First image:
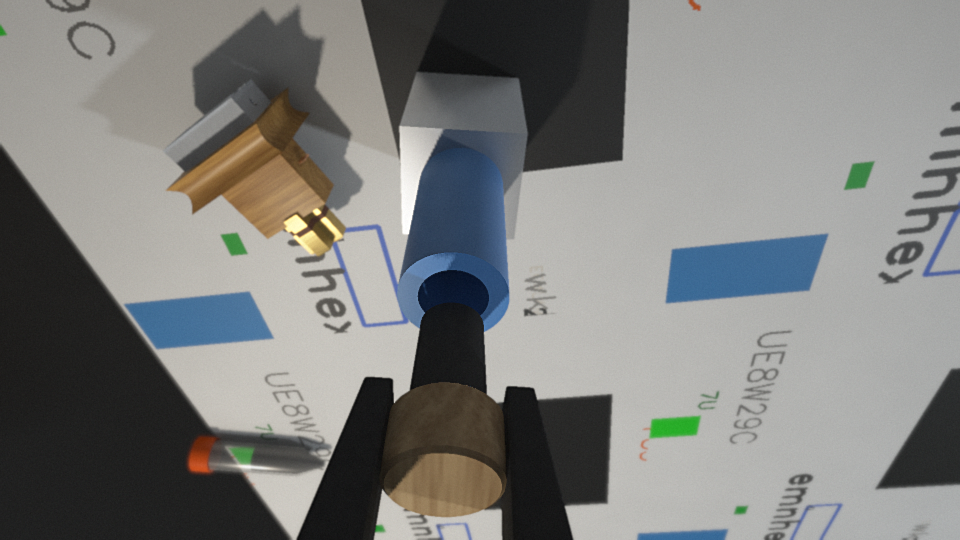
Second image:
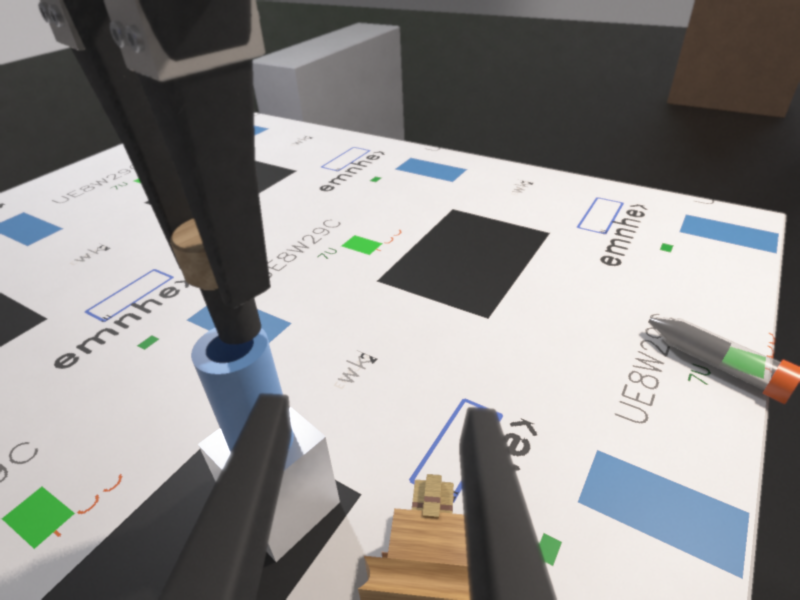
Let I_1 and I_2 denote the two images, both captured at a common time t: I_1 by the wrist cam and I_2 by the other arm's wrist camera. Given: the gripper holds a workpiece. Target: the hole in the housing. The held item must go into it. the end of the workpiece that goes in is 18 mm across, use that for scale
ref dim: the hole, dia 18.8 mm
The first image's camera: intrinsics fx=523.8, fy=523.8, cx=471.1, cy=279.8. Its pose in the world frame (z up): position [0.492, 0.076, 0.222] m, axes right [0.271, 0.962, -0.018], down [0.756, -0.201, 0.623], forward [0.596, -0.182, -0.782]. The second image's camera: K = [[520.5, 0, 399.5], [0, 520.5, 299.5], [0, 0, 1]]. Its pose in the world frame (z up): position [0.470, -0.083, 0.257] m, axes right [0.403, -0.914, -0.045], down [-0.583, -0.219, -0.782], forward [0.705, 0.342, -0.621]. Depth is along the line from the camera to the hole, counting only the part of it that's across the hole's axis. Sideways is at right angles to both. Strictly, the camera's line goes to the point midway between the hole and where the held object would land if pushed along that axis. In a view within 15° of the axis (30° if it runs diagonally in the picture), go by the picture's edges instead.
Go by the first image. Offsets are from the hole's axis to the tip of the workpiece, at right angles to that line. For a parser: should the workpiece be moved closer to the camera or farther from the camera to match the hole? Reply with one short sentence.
It should be moved closer to the camera.
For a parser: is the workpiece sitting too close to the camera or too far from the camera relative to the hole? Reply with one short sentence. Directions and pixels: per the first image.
It is too far from the camera.
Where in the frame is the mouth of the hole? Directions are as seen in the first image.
(453, 298)
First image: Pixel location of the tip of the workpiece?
(452, 326)
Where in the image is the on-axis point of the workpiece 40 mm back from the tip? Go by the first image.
(444, 461)
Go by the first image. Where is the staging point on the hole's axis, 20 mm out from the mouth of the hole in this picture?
(449, 353)
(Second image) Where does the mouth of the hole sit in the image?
(229, 346)
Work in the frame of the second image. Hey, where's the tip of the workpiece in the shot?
(240, 330)
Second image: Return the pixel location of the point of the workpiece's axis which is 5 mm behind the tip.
(237, 320)
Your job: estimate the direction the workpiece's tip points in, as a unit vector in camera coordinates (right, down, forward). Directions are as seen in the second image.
[0.05, 0.78, 0.62]
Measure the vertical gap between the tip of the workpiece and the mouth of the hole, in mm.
4.3 mm
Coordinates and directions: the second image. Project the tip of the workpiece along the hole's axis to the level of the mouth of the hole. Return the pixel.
(242, 338)
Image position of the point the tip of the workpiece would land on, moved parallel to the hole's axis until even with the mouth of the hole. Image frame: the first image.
(452, 315)
